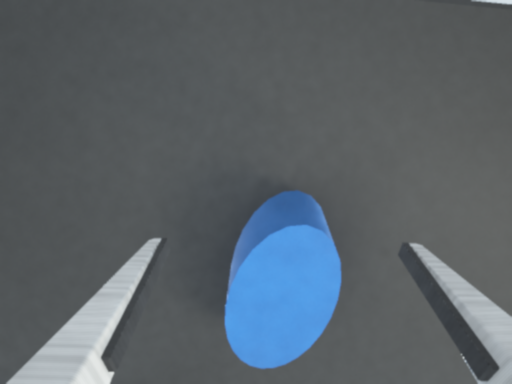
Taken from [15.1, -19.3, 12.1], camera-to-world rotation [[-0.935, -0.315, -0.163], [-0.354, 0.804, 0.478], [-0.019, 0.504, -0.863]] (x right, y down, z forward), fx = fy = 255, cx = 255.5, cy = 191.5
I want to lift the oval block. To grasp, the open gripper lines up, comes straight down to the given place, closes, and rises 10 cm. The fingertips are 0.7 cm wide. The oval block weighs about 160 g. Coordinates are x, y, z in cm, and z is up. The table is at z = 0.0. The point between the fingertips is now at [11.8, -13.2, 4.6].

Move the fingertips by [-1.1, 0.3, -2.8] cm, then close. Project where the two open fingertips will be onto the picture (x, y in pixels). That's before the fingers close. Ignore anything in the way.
[207, 216] and [387, 219]

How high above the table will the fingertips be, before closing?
1.7 cm

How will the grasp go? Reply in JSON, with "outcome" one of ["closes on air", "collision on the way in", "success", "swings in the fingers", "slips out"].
{"outcome": "slips out"}
